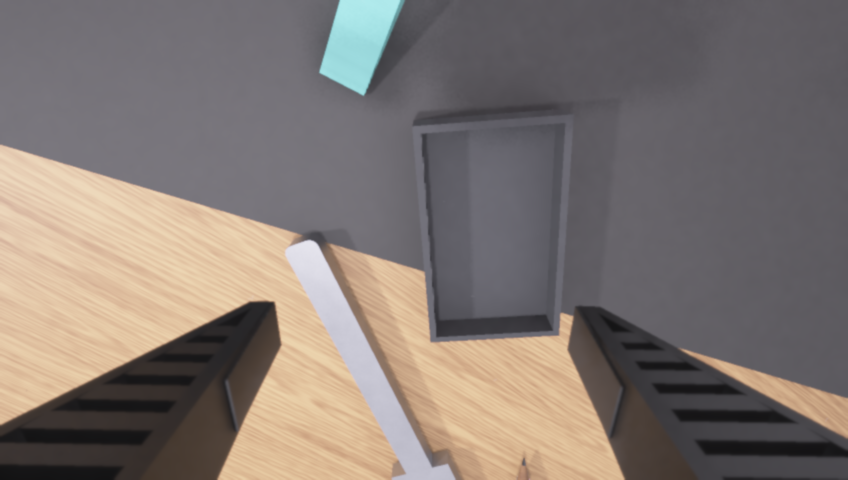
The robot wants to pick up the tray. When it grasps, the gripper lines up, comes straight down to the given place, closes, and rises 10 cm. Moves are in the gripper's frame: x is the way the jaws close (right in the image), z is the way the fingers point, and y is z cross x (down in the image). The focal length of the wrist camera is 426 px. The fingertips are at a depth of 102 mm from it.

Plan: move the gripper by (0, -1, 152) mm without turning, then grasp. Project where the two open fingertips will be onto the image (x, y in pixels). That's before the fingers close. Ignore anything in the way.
(364, 164) and (489, 165)

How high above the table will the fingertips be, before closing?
11 mm

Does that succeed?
Yes.

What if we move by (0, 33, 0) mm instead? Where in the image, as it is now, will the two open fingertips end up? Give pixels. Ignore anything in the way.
(294, 423) and (552, 428)

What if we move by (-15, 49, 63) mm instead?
(305, 332) and (470, 335)
